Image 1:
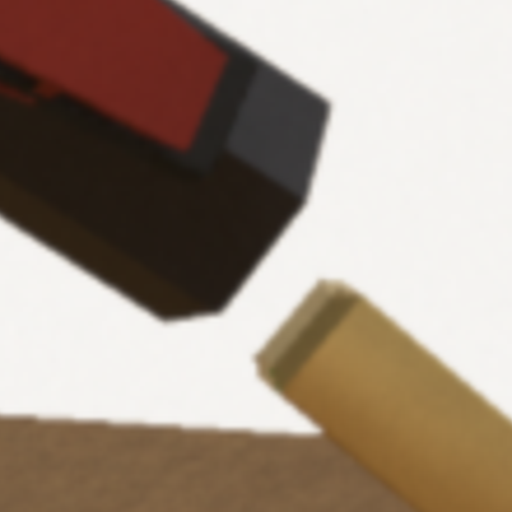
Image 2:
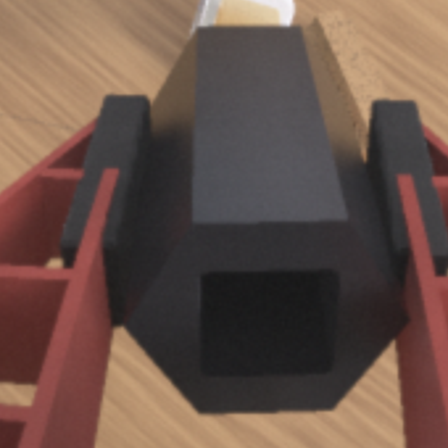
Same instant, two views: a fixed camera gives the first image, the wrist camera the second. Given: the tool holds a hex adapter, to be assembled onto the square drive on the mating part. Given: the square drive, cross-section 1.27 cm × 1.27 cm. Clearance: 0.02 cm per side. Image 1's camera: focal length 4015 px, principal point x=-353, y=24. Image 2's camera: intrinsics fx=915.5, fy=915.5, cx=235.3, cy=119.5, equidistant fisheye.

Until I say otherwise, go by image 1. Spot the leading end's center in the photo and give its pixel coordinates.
x=250, y=216
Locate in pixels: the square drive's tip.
x=294, y=323
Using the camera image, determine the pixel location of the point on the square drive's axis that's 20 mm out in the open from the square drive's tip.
x=136, y=191
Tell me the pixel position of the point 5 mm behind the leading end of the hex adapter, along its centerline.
x=208, y=188
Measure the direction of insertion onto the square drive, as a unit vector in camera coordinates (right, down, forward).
[0.77, 0.64, 0.05]
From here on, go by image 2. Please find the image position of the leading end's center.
x=248, y=104
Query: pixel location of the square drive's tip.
x=231, y=112
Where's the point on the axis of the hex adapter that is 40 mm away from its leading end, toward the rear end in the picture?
x=264, y=279
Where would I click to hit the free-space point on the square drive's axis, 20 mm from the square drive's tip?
x=225, y=159
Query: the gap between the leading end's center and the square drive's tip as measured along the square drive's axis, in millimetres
10 mm
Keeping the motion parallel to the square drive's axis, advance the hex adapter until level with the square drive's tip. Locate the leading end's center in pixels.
x=250, y=83
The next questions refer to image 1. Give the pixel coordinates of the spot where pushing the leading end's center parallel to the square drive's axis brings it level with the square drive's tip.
x=331, y=284
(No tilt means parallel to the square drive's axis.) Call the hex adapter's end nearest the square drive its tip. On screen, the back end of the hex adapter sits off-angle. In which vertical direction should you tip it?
Up
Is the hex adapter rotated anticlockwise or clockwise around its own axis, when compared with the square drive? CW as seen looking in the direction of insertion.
anticlockwise
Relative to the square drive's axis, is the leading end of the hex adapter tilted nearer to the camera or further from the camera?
further
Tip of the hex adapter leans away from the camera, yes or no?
Yes
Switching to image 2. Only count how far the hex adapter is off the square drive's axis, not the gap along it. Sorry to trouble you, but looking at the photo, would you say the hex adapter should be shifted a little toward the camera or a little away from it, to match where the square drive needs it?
away
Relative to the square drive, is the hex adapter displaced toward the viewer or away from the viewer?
Toward the viewer
